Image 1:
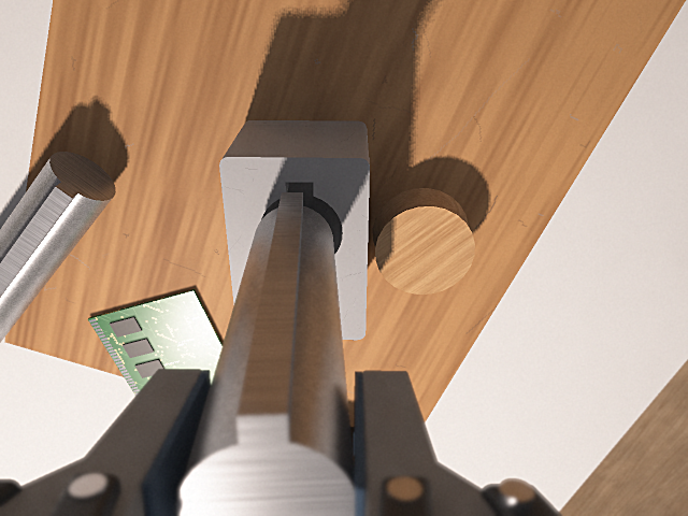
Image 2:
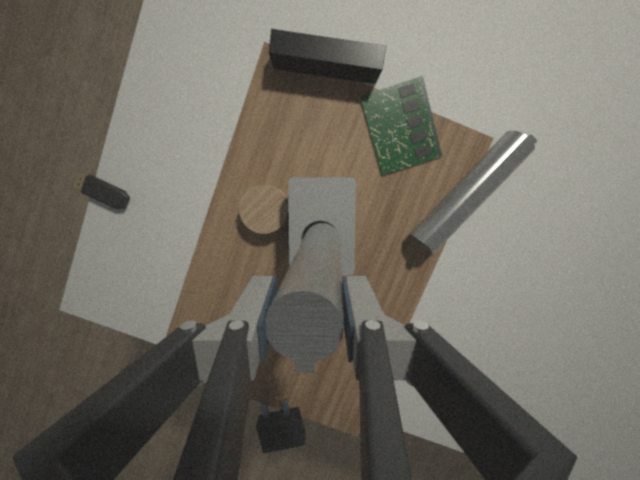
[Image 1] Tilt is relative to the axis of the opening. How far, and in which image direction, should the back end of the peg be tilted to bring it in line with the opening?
2.3° to the left
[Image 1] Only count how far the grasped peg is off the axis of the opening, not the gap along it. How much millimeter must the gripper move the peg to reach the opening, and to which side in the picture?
2 mm to the right
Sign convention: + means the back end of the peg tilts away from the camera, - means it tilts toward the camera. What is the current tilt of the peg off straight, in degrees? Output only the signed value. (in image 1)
-7.0
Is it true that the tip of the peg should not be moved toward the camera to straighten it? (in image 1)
No
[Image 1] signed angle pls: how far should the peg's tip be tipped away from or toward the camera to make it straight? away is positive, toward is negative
-7.0°
